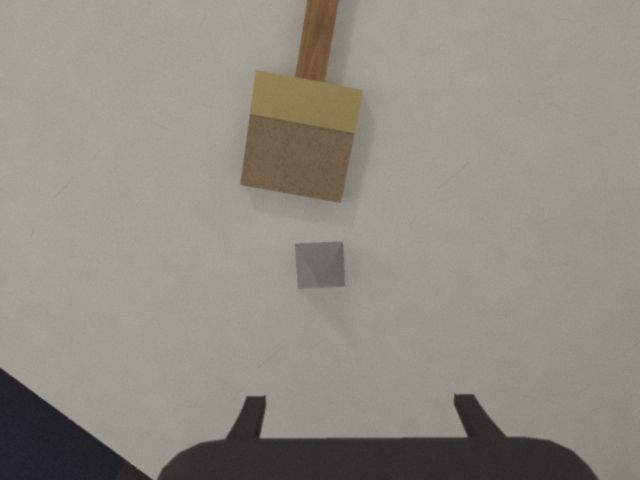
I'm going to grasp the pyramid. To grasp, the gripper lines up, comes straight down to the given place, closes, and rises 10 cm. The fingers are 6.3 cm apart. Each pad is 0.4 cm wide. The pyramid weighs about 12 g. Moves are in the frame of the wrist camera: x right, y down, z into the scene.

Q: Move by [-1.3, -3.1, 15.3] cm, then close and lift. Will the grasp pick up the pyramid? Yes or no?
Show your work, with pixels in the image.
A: Open fingertips: [271, 276] and [369, 275]
Their height above the table: 2.6 cm
Way in: clear.
The fingers overlap it by 0.9 cm from their tips.
Width at the pads: 0.9 cm
Once gripped, the pads press on it about 25° from head-on.
Weight: about 12 g
Center of mass: [319, 269], 0.1 cm horizontally from the middle of where it's gripped
The pads can hold that.
Answer: Yes

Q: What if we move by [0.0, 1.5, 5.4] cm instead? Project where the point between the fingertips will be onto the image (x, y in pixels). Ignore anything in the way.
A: [350, 395]

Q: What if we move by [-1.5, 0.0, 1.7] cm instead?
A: [316, 385]

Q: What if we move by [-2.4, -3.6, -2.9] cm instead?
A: [281, 304]

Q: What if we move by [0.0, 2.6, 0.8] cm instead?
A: [357, 464]

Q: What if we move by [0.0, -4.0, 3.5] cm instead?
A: [352, 273]

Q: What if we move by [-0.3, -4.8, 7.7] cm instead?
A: [340, 252]

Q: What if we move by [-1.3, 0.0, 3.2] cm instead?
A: [321, 373]

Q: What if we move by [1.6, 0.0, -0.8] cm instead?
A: [410, 406]
